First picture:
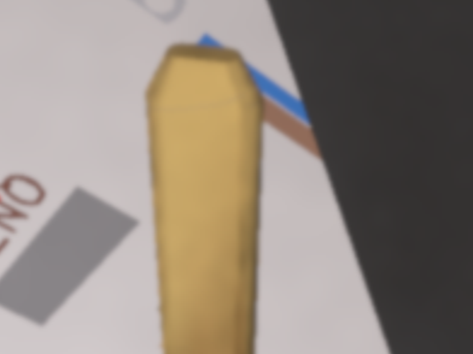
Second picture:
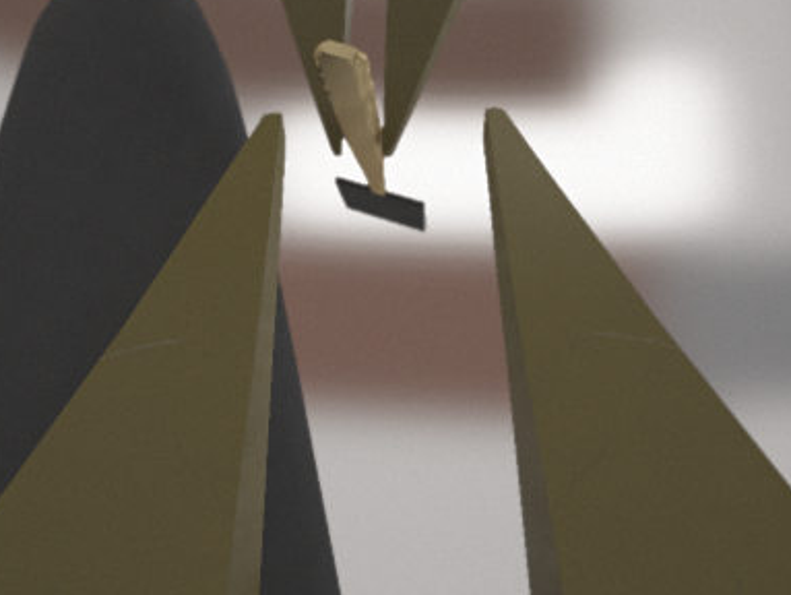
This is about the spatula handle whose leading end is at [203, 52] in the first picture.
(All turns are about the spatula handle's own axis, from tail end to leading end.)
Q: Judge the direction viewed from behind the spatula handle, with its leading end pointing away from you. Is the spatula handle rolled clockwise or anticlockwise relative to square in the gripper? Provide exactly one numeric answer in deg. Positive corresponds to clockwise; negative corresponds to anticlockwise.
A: -16
